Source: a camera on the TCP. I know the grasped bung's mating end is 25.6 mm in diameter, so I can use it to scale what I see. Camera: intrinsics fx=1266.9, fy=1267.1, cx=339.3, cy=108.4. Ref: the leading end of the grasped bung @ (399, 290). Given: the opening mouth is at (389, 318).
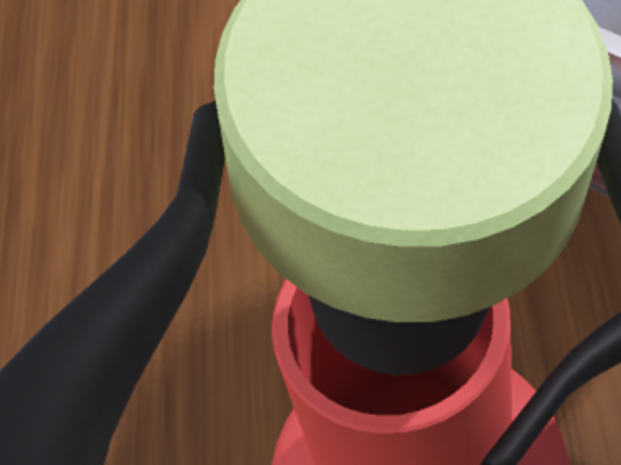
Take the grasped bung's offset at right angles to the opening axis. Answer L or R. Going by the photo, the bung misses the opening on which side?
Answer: R
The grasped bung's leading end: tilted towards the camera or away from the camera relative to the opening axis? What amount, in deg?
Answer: away, 4°
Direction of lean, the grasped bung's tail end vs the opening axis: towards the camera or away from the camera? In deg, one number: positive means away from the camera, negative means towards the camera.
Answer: -4
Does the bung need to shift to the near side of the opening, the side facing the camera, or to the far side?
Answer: far
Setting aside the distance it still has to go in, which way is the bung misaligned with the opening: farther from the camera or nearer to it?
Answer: Nearer
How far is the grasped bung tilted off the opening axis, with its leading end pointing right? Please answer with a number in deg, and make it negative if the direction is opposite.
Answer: -5
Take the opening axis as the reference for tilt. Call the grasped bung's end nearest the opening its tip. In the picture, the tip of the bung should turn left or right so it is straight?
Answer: right
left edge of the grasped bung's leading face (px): (311, 302)
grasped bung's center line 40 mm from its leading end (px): (410, 104)
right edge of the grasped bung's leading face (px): (486, 279)
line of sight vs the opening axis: 28°
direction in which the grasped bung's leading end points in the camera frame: [0.01, 0.56, 0.83]
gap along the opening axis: 7.6 mm
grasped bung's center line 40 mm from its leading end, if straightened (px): (365, 86)
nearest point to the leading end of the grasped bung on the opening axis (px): (384, 288)
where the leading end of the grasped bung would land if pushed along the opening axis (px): (404, 320)
